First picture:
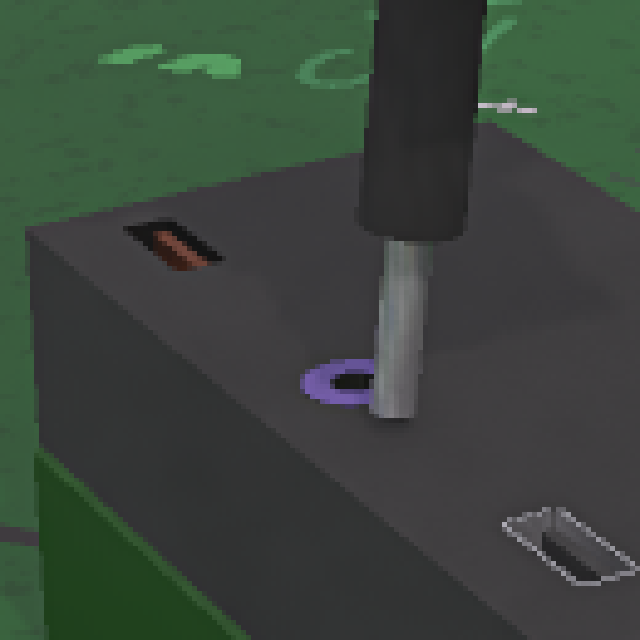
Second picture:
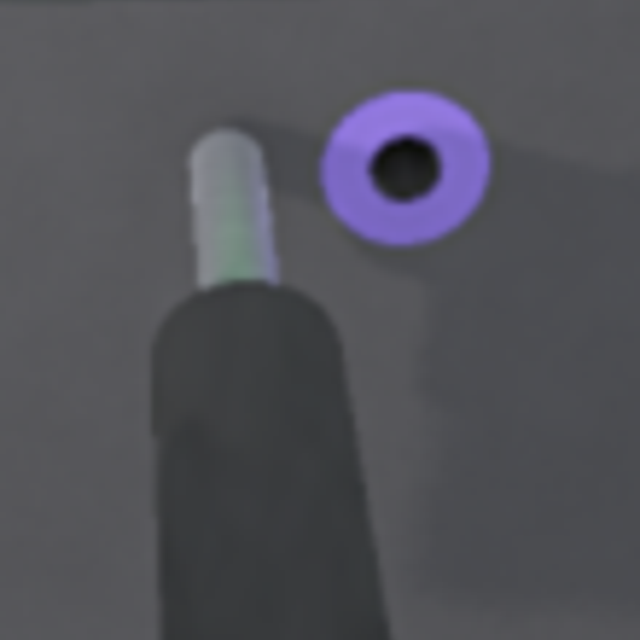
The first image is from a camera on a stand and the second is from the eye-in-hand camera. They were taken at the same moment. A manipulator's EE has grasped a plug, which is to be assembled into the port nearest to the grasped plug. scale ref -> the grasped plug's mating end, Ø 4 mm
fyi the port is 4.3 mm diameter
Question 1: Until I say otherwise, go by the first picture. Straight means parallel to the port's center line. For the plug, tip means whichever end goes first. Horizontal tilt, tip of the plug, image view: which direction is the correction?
Right
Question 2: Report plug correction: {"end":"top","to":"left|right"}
{"end":"top","to":"left"}
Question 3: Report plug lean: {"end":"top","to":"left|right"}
{"end":"top","to":"right"}
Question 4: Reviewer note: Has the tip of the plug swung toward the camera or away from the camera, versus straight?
The tip has swung 2° toward the camera.
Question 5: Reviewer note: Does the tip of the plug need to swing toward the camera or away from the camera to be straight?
The tip needs to swing 2° away from the camera.
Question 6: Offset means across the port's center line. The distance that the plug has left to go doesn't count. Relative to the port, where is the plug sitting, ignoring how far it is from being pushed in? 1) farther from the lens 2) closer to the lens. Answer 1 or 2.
2
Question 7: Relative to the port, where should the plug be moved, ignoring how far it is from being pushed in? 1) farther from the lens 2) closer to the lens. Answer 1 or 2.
1
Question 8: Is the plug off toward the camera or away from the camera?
toward the camera
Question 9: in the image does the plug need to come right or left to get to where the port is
left
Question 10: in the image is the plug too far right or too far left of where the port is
too far right
